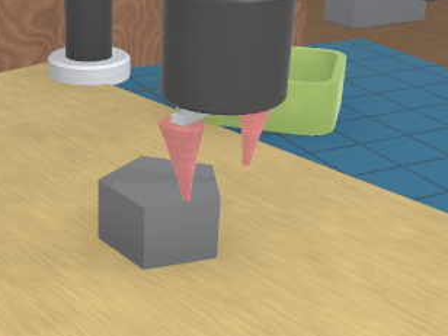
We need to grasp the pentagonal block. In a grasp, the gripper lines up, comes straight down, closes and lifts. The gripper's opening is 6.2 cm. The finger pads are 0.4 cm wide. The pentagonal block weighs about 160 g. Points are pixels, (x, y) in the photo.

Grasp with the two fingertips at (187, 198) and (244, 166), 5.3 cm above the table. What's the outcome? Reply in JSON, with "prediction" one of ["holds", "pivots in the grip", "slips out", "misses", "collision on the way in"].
{"prediction": "misses"}
